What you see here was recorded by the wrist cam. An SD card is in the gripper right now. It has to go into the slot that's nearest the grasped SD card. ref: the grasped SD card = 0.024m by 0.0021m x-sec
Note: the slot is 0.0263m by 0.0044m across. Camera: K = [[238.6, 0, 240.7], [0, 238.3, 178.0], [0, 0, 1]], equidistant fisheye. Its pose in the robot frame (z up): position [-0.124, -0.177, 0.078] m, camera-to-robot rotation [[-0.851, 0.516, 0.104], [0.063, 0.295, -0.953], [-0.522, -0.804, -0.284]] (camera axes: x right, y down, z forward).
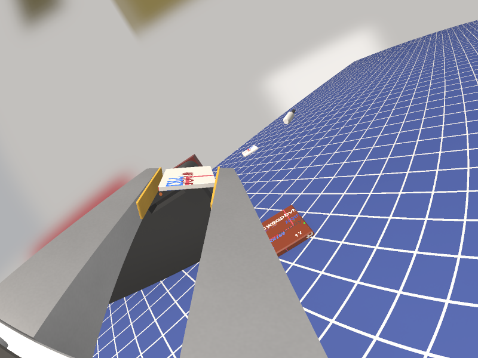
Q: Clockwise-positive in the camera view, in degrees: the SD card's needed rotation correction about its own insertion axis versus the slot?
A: -30.5°
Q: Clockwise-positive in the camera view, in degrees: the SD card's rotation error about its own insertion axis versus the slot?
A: 30.5°
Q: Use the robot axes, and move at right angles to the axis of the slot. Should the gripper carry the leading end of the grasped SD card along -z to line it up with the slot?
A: Yes
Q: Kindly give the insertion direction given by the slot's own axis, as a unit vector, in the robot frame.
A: [0.00, -1.00, 0.00]
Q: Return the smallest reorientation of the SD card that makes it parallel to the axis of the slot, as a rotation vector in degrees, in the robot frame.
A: [3, 0, -8]
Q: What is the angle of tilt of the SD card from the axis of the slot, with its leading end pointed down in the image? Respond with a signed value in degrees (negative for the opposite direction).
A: +1.6
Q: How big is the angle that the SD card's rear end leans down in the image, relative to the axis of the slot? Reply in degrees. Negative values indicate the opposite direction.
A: -1.6
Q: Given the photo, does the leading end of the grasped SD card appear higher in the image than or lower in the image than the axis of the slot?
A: Higher
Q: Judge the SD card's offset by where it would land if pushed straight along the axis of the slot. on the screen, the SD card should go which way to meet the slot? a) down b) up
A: a
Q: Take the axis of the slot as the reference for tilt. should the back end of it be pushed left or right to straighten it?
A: left
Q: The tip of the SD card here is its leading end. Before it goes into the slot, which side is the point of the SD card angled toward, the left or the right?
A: It's angled toward the left.
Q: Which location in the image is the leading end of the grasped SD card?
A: (188, 169)
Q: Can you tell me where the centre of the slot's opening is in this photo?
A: (165, 200)
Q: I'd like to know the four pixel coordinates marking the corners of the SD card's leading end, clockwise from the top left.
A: (166, 168), (210, 165), (210, 169), (166, 172)
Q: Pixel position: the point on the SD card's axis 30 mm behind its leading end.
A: (187, 185)
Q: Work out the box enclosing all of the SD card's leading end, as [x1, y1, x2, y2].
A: [166, 165, 210, 172]
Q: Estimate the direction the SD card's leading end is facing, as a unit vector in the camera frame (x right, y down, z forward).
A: [-0.20, -0.26, 0.94]
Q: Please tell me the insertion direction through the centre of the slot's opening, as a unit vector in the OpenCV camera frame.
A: [-0.06, -0.30, 0.95]
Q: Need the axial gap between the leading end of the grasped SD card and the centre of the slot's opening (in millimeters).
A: 4.7 mm
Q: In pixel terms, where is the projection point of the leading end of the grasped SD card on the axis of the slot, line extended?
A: (163, 203)
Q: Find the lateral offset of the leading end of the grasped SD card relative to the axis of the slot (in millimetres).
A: 25.4 mm
